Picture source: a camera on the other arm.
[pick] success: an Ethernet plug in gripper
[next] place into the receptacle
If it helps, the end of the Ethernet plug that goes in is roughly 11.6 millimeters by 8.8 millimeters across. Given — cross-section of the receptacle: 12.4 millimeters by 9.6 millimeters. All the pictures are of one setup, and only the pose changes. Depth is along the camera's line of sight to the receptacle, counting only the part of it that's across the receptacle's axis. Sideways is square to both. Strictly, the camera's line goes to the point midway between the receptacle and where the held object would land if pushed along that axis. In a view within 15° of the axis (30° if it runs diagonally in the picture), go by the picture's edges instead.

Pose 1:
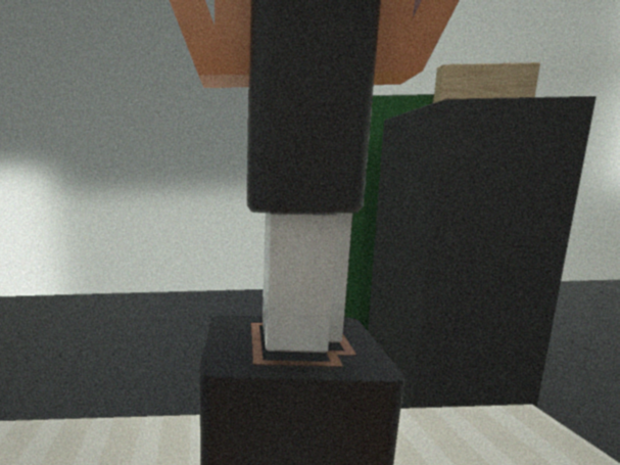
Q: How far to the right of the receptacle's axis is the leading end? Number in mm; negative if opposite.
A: 0.0
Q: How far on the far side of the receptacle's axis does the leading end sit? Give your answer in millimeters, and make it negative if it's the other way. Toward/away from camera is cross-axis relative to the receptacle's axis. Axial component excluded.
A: 0.0
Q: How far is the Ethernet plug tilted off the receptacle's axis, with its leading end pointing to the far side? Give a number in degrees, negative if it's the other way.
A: 0
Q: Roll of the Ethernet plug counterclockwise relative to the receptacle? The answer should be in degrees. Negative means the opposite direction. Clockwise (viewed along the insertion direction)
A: 0
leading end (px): (291, 334)
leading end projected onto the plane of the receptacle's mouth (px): (291, 341)
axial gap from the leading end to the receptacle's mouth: 0.9 mm

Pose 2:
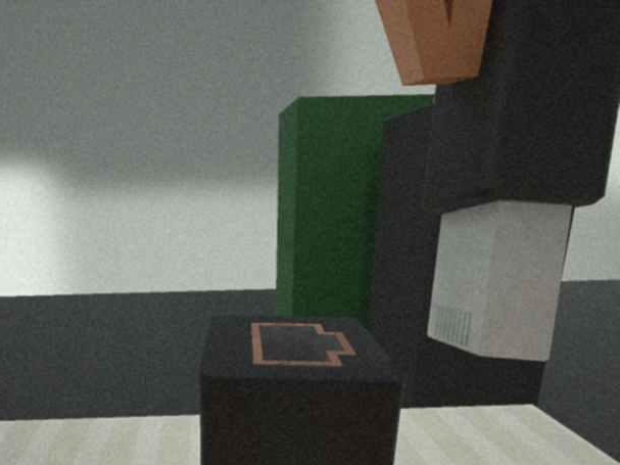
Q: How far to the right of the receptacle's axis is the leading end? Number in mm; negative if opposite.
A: +20.3
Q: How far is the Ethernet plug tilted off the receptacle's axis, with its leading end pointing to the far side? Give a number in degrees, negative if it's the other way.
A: -11
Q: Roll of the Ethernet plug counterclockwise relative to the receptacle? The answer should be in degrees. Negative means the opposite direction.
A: 0
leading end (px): (480, 347)
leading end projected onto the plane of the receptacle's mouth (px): (478, 359)
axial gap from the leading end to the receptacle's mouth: 1.3 mm

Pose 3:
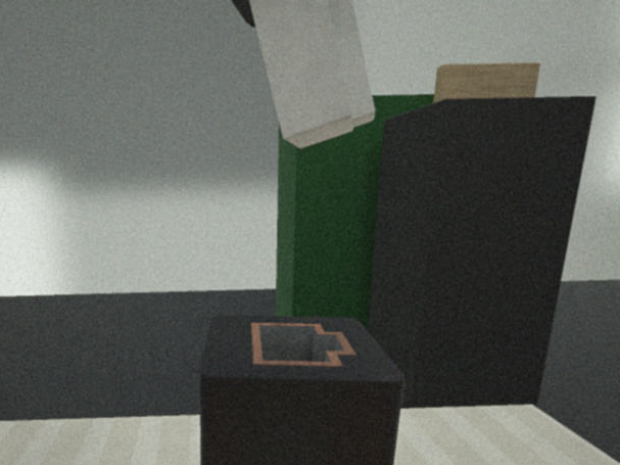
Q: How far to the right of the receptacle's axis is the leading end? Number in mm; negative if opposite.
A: +2.2
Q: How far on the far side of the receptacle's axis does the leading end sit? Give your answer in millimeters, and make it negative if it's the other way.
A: +0.5
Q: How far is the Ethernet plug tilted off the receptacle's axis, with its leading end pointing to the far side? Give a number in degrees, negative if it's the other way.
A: -2
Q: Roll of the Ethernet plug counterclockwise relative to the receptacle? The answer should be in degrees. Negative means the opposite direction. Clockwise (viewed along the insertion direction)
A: -14
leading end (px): (321, 135)
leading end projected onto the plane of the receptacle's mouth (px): (309, 341)
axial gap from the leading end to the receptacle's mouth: 23.6 mm

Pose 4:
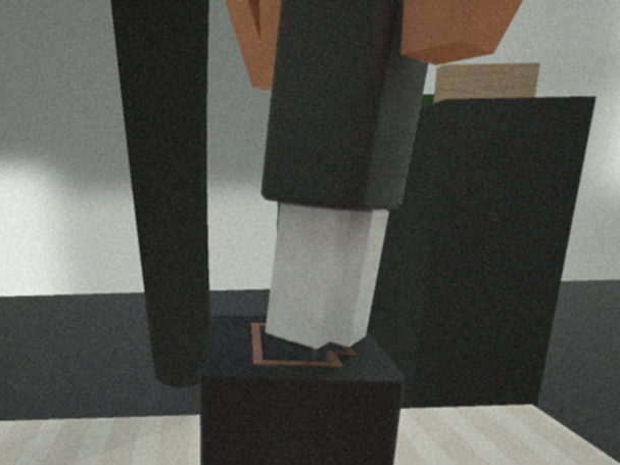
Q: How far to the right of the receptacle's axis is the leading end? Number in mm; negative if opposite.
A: +2.6
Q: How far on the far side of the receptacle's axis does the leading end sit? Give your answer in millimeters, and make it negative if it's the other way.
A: +0.7
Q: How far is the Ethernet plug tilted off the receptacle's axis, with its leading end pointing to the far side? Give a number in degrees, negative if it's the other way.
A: 0
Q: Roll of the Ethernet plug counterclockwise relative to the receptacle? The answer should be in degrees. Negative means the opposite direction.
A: -34
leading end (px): (313, 330)
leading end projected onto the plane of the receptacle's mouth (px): (312, 341)
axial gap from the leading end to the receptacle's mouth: 1.4 mm

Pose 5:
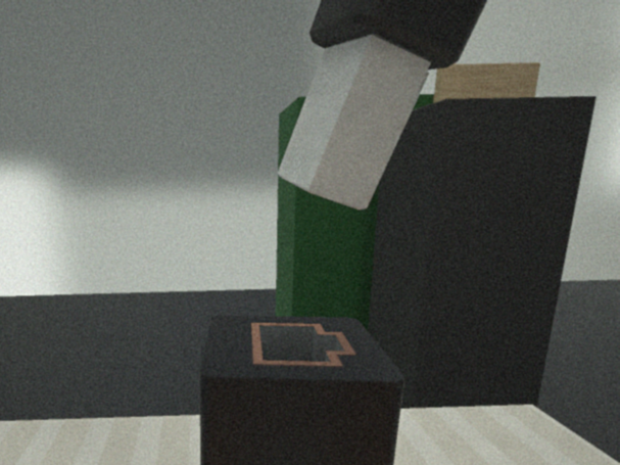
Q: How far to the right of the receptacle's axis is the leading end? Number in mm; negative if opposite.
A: +2.0
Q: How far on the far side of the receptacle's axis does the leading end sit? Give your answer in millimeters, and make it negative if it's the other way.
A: +2.7
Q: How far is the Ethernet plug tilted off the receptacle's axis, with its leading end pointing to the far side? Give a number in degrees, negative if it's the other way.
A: +2
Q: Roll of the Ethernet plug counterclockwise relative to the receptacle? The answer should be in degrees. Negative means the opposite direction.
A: +14
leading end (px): (315, 191)
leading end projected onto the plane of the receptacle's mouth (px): (307, 335)
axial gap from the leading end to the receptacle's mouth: 17.7 mm

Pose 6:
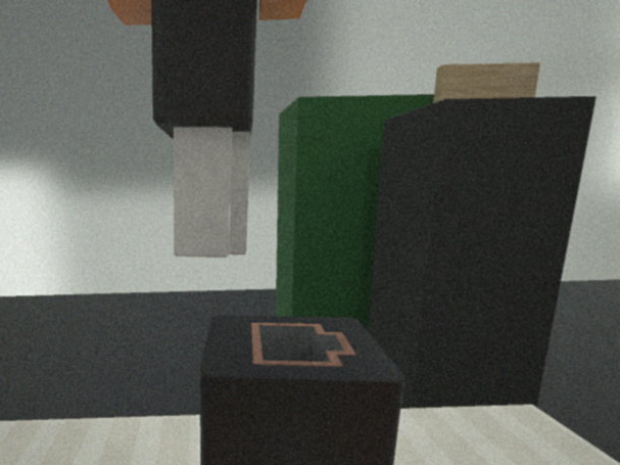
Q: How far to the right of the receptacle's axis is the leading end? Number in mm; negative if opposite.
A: -11.2
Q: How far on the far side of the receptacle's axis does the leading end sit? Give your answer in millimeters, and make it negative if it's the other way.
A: +7.2
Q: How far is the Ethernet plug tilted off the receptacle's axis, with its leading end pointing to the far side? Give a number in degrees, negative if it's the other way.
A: -2
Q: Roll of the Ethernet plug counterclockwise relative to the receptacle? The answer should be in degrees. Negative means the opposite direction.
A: 0
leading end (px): (204, 252)
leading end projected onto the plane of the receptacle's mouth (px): (205, 322)
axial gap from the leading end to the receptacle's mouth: 9.8 mm
